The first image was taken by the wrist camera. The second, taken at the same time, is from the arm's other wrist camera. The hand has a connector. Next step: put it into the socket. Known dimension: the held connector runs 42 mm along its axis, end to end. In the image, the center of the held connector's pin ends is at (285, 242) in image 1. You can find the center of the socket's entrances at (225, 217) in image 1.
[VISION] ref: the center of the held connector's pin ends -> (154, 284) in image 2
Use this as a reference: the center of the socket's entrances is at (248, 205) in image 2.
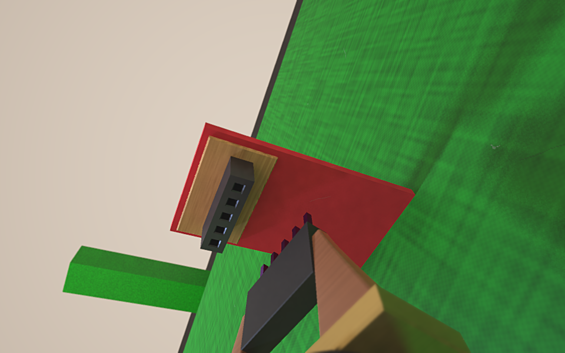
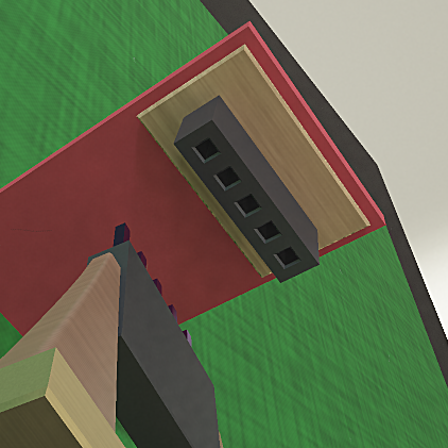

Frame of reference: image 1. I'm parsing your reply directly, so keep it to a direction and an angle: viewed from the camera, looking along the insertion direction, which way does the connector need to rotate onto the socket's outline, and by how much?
counterclockwise 12°

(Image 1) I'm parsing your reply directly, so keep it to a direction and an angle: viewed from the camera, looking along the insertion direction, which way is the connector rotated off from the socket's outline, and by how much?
clockwise 12°

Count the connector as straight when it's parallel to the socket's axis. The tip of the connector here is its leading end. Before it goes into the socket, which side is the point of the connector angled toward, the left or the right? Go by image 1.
It's angled toward the right.

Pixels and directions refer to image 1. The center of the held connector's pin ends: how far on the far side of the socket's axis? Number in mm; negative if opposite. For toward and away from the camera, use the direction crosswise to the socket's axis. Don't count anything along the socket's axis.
8.6

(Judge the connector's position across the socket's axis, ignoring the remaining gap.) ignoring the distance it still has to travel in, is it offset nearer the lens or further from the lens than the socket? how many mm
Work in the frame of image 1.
further from the lens, 8.6 mm

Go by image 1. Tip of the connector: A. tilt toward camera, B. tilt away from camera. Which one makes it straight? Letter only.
A

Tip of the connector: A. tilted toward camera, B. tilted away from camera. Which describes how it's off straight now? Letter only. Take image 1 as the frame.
B
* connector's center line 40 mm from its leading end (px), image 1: (285, 315)
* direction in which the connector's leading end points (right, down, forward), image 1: [0.00, -0.42, 0.91]
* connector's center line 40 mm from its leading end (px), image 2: (153, 422)
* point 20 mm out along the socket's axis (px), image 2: (241, 256)
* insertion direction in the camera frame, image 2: [0.18, -0.44, 0.88]
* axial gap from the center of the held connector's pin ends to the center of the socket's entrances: 9.2 mm
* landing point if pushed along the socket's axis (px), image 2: (162, 260)
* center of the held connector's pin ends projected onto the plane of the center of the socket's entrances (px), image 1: (282, 227)
